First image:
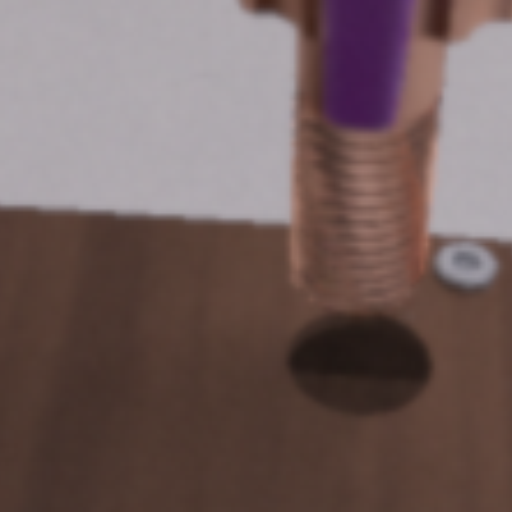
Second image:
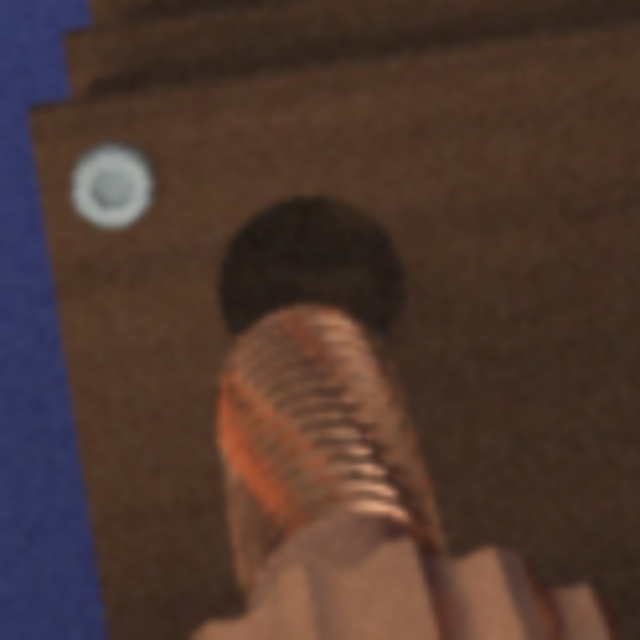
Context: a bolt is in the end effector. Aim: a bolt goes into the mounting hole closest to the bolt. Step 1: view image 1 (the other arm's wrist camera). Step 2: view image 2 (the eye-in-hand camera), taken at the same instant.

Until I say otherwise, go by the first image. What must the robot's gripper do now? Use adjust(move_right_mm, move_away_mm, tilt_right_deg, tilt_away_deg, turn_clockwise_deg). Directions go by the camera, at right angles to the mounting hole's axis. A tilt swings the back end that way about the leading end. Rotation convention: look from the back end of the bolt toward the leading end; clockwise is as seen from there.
adjust(1.1, -0.1, 1, 8, 0)
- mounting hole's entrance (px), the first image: (359, 361)
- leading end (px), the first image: (356, 265)
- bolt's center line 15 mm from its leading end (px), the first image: (364, 152)
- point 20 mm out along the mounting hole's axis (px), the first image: (377, 198)
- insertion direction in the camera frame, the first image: [0.00, 0.65, 0.76]
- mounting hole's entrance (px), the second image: (311, 288)
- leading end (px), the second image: (305, 388)
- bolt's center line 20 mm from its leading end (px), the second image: (344, 570)
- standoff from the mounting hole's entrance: 11.8 mm
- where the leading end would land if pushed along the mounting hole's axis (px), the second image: (311, 304)
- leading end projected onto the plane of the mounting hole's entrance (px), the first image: (347, 358)
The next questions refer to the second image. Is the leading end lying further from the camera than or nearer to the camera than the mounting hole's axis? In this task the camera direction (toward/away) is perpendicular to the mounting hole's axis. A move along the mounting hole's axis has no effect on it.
further
